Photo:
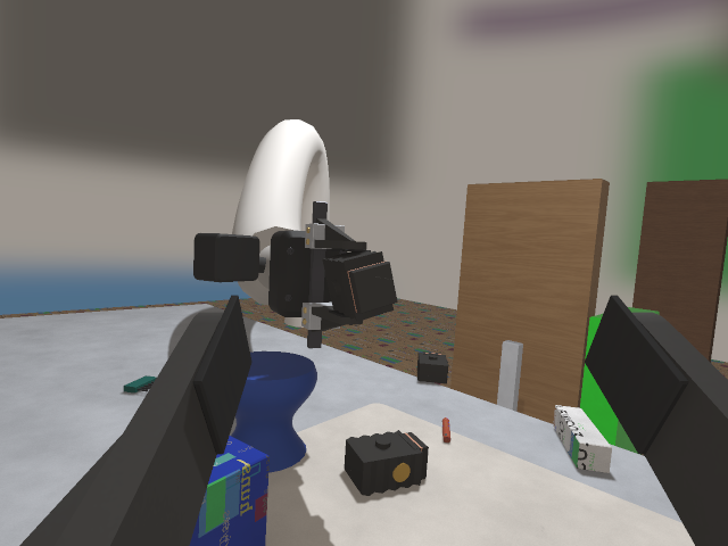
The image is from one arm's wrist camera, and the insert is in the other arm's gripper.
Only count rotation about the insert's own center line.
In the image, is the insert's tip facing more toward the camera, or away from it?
toward
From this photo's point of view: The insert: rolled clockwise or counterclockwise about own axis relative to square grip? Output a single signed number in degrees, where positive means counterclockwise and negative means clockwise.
+15.4
